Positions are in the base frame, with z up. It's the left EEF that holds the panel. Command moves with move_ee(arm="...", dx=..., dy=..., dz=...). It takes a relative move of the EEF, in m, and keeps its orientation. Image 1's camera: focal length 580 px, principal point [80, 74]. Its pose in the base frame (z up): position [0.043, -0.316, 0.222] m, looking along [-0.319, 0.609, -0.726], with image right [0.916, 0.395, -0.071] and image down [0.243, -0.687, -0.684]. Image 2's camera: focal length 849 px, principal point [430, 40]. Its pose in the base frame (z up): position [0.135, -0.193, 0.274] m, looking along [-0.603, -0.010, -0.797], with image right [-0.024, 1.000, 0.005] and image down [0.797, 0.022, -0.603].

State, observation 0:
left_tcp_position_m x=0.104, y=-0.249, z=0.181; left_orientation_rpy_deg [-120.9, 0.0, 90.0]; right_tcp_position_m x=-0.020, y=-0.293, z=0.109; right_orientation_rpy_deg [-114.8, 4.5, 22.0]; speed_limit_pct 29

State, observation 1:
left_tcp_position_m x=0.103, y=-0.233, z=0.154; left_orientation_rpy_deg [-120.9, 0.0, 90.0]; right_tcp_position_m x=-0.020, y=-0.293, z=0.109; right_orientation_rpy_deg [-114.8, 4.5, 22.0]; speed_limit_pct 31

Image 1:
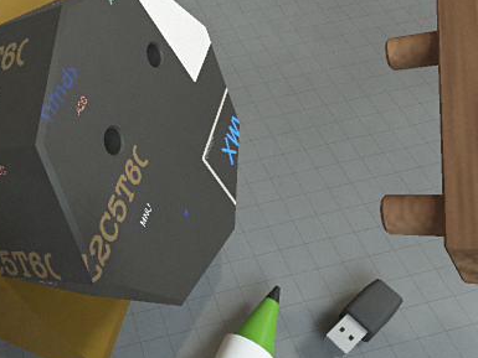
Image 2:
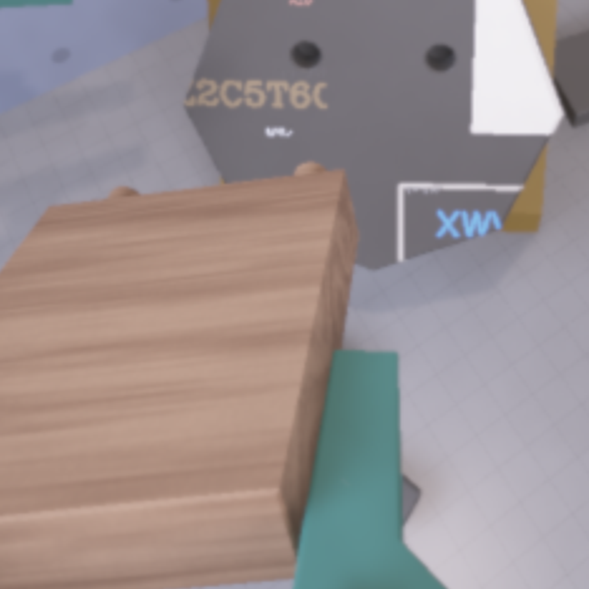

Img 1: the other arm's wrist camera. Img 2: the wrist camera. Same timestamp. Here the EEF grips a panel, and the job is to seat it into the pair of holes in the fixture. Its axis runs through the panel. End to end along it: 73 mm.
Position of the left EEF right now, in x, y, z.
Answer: x=0.103, y=-0.233, z=0.154
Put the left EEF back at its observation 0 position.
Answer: move_ee(arm="left", dx=0.001, dy=-0.016, dz=0.027)
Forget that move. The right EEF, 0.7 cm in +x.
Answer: move_ee(arm="right", dx=0.007, dy=0.000, dz=0.000)
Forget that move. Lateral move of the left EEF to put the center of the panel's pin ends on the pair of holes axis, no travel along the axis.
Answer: move_ee(arm="left", dx=0.000, dy=0.023, dz=0.000)
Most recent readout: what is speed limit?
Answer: 31%
